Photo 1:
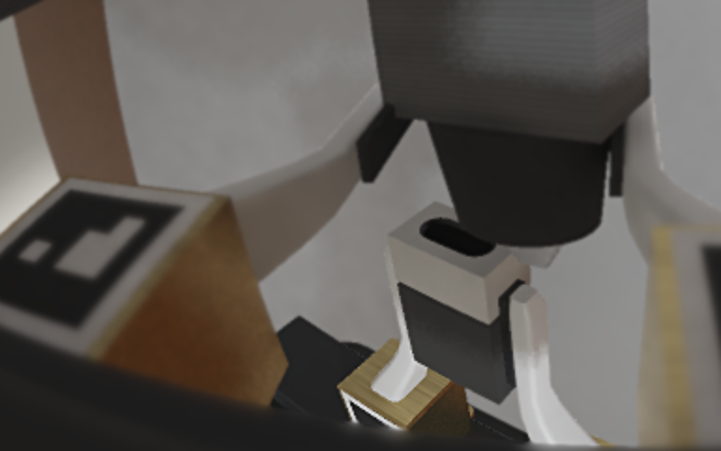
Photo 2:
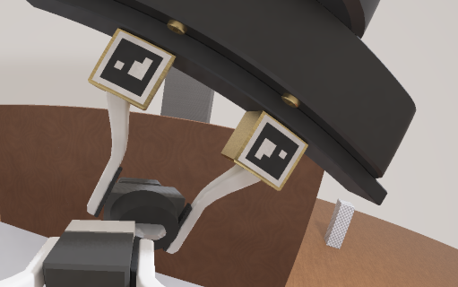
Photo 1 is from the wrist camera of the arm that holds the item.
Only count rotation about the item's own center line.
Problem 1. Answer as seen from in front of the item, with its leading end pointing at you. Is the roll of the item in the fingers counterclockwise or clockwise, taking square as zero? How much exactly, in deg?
counterclockwise, 22°
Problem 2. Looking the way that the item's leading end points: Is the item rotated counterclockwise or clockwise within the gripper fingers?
clockwise
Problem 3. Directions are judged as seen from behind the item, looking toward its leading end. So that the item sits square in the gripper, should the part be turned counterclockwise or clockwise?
counterclockwise
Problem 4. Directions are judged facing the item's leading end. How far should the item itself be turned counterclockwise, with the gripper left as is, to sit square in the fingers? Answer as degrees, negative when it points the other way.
-22
